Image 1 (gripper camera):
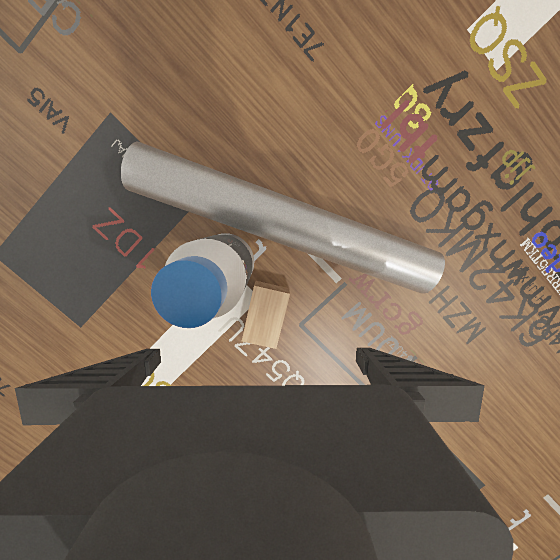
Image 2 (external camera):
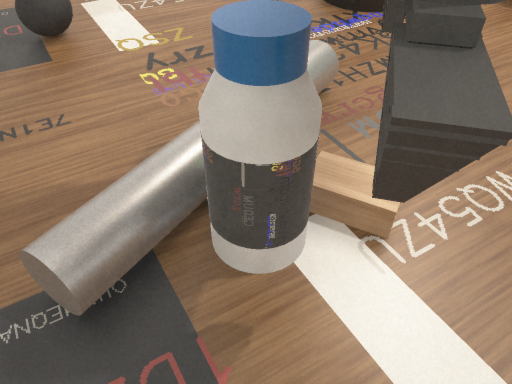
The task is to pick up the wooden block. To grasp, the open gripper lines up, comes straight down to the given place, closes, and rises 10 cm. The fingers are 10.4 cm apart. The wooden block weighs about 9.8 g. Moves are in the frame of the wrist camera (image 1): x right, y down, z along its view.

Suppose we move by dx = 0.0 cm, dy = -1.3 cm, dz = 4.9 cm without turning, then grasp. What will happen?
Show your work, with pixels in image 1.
Open fingertips: [189, 318] and [337, 317]
Their height above the table: 1.1 cm
Way in: clear.
The fingers overlap it by 0.5 cm from their tips.
Width at the pads: 2.6 cm
Once gripped, the pads press on it about 10° from head-on.
Weight: about 9.8 g
Center of mass: [265, 314], 0.2 cm horizontally from the middle of where it's gripped
The pads can hold that.
Answer: It's held firmly, and lifts cleanly.

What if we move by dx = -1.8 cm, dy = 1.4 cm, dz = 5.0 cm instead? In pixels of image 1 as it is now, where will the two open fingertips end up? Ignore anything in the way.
[164, 356] and [311, 355]

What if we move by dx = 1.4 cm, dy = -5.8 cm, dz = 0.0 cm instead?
[186, 246] and [381, 246]

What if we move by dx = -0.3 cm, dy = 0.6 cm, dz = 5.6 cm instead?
[188, 343] and [331, 342]

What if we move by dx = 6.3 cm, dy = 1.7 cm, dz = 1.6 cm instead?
[279, 376] and [454, 375]
